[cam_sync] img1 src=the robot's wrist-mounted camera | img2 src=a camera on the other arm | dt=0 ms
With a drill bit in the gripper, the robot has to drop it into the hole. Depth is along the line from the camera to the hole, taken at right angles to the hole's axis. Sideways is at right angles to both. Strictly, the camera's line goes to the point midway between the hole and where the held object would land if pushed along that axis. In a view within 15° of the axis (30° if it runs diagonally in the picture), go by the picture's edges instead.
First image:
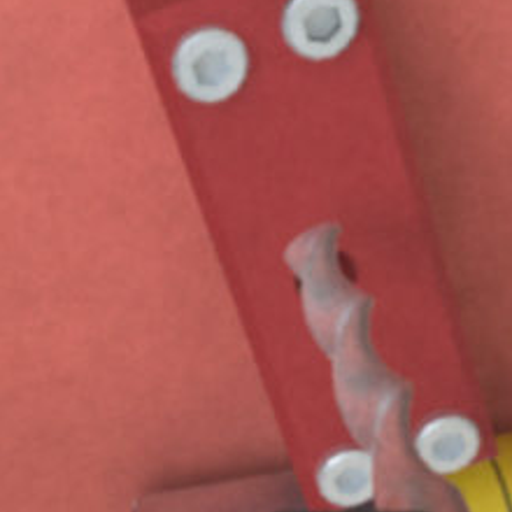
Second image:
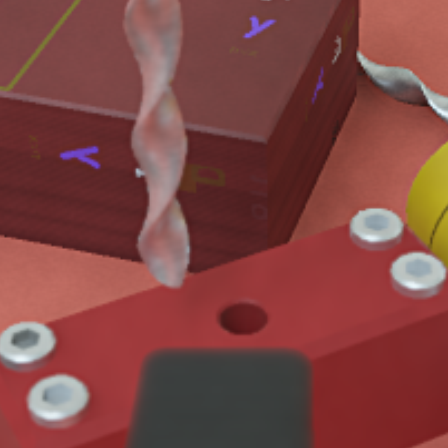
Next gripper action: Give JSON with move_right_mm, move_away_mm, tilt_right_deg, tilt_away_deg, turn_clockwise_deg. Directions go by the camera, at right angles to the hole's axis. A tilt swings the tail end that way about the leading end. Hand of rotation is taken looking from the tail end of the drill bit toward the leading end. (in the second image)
{"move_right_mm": 8.8, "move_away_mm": 4.8, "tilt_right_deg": -1, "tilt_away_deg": 1, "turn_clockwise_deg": 0}
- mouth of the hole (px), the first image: [326, 278]
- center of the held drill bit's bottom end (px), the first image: [312, 242]
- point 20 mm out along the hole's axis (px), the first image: [375, 377]
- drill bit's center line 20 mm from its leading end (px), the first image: [357, 352]
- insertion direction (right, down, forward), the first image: [-0.02, -0.53, 0.85]
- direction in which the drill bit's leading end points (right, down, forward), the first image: [0.00, -0.54, 0.84]
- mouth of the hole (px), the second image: [243, 316]
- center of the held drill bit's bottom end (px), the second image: [164, 273]
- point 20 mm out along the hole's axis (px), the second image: [239, 182]
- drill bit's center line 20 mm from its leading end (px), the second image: [157, 127]
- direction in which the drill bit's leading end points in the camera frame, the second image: [-0.05, 0.72, 0.69]
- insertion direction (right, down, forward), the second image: [-0.02, 0.74, 0.67]
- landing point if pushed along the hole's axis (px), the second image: [170, 348]
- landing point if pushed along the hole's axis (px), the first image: [288, 192]

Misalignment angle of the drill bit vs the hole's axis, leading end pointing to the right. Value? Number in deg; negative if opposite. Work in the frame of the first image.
2
